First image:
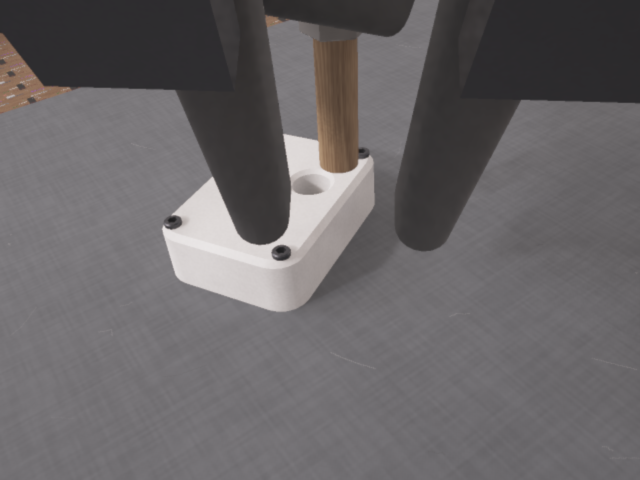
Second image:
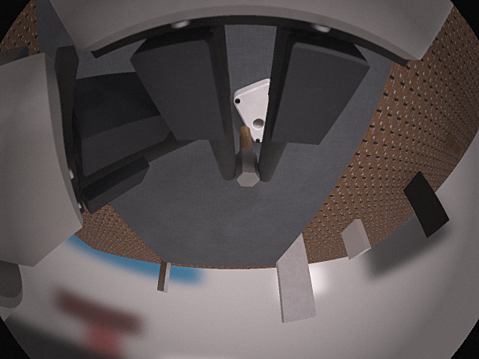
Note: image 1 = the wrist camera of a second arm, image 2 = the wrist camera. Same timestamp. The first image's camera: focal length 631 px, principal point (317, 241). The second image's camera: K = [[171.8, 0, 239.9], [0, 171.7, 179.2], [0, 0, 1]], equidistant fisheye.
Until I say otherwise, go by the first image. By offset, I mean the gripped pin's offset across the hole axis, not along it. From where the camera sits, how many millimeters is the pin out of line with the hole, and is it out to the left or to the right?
10 mm, to the right
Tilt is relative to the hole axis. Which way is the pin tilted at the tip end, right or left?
Left
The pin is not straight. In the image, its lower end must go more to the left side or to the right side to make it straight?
right
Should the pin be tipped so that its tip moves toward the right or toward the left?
Its tip should move toward the right.
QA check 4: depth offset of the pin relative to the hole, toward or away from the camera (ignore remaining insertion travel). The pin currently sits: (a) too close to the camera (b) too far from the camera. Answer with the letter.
a
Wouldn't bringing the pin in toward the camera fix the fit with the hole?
No
